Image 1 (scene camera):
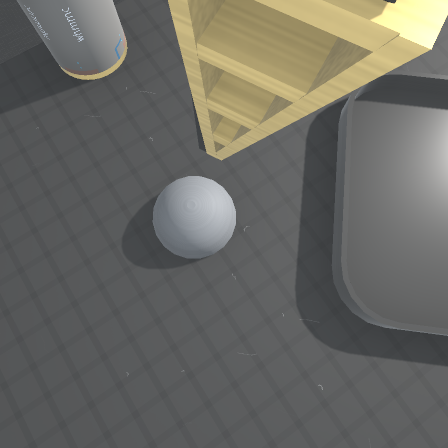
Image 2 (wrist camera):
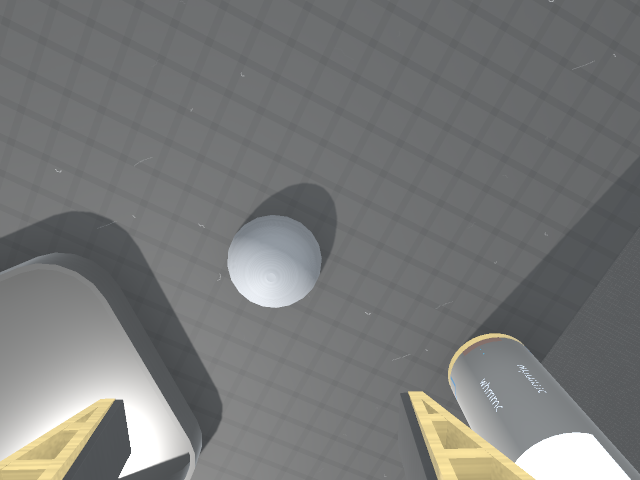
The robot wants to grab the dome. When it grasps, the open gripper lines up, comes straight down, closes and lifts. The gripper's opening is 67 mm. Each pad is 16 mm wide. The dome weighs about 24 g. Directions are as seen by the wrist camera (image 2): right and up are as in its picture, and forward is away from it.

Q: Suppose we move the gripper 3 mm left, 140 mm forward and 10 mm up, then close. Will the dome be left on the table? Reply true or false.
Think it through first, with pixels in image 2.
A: Open fingertips: (230, 304) and (350, 302)
Their height above the table: 14 mm
Way in: clear.
The fingers overlap it by 10 mm from their tips.
They meet a corner or a slope.
That's too steep for friction to hold.
Answer: true
